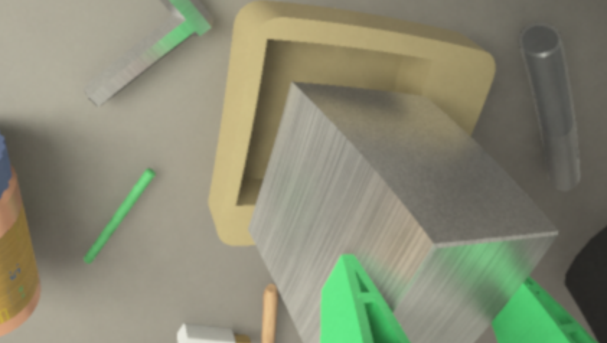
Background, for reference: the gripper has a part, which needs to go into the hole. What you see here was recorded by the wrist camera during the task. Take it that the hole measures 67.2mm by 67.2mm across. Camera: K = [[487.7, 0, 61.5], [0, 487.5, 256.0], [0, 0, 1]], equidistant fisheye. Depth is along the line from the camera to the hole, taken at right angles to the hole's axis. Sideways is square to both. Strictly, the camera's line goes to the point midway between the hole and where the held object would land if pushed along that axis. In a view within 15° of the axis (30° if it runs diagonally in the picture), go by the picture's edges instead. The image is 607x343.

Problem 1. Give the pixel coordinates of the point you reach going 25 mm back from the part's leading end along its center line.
(374, 206)
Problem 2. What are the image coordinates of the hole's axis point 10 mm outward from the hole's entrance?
(347, 149)
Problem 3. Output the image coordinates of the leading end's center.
(338, 161)
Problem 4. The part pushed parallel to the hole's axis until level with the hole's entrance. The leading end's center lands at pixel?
(330, 150)
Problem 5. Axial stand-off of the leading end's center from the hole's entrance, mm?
7.2 mm
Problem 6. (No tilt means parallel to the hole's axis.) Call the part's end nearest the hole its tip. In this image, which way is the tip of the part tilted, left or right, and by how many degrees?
Left, 4 degrees
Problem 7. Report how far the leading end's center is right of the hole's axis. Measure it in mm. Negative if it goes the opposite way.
-5.4
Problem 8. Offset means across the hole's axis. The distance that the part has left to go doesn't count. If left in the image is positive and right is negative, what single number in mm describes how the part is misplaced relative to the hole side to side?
+5.4 mm
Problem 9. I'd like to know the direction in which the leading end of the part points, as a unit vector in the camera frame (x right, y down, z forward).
[-0.10, -0.71, 0.70]
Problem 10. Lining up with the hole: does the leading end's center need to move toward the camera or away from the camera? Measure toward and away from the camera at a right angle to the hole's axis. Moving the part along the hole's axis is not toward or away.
Toward
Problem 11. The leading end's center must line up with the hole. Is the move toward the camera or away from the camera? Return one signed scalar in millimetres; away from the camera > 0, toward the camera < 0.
-5.1
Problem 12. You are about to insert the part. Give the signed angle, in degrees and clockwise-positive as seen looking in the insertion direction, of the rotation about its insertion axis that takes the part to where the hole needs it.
-3°
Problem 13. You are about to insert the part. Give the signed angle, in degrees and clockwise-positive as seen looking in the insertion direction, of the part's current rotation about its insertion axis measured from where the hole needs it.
+3°
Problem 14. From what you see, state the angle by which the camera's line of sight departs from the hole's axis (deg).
42
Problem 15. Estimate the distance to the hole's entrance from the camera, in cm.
18.5 cm
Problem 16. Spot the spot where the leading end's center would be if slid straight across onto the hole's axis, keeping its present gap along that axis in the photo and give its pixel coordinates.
(344, 144)
